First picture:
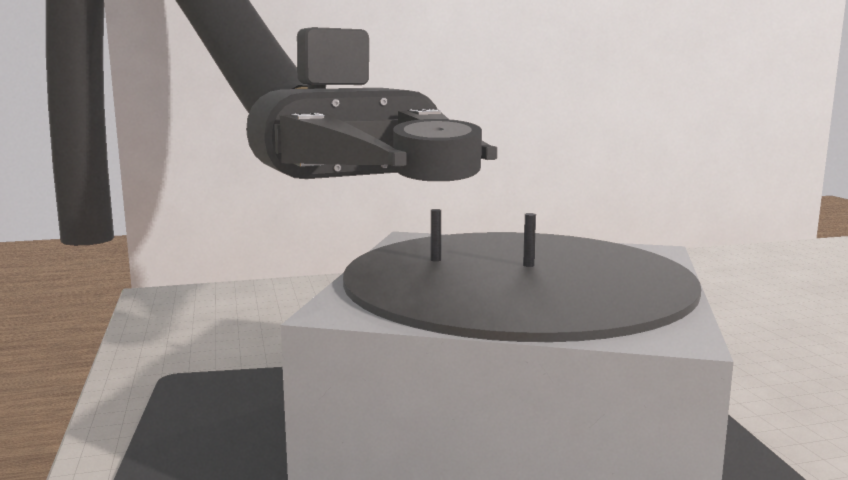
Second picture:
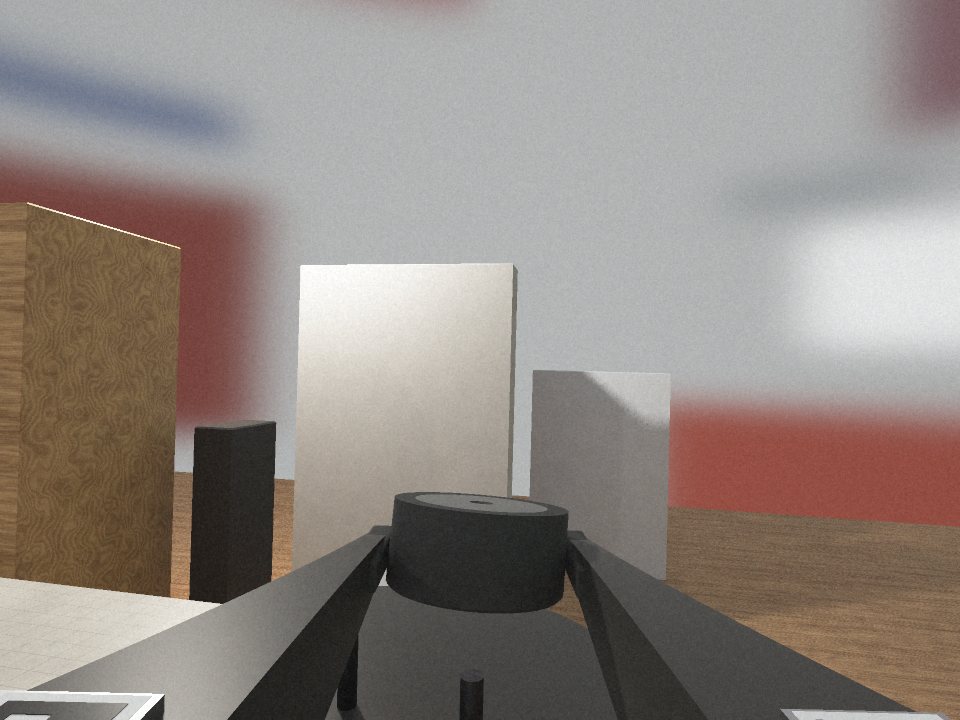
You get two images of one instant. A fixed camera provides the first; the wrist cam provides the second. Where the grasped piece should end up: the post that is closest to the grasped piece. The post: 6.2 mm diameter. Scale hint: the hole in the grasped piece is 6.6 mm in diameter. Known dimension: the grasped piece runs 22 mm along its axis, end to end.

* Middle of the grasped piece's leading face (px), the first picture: (437, 168)
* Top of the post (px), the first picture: (435, 209)
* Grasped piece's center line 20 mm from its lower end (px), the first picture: (437, 132)
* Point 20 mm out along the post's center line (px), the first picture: (436, 173)
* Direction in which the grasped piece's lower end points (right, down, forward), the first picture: [0.00, 0.93, 0.38]
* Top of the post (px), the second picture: (472, 675)
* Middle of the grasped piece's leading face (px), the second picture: (474, 586)
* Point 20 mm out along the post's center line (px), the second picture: (474, 599)
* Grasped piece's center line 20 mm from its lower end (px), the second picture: (480, 510)
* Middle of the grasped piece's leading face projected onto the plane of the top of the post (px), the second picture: (472, 672)
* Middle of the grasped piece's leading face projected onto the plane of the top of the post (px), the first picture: (437, 210)
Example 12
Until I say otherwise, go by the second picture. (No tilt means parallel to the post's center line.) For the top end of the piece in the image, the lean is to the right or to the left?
right
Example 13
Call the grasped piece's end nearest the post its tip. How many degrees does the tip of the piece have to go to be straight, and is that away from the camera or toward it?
7.9°, away from the camera
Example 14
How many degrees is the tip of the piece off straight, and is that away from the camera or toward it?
7.9°, toward the camera
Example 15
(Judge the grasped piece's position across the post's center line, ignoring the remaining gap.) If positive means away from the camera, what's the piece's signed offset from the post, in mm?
+1.2 mm
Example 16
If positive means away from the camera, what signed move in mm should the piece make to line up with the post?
-1.2 mm
